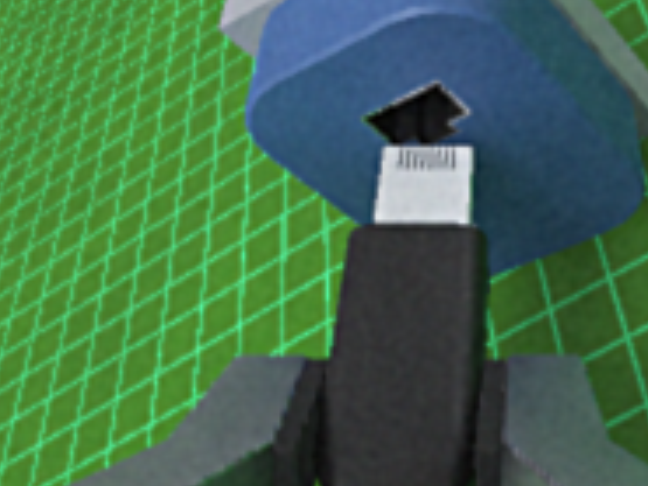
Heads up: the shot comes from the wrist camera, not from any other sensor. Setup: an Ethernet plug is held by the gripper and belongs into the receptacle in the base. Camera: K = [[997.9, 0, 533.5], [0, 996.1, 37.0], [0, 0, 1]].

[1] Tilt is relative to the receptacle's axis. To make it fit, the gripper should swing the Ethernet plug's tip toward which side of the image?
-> Left
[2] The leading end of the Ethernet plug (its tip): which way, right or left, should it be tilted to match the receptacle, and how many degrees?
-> Left, 3°
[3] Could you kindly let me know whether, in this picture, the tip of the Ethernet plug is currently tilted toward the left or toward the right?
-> The tip is tilted toward the right.
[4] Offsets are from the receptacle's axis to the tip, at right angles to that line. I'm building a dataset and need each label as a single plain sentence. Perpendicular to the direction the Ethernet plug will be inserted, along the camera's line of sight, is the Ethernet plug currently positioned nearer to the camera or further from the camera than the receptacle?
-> It is positioned further from the camera.
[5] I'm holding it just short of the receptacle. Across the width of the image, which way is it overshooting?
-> To the right.
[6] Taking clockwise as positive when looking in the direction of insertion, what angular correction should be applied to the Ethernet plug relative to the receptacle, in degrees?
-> -32°
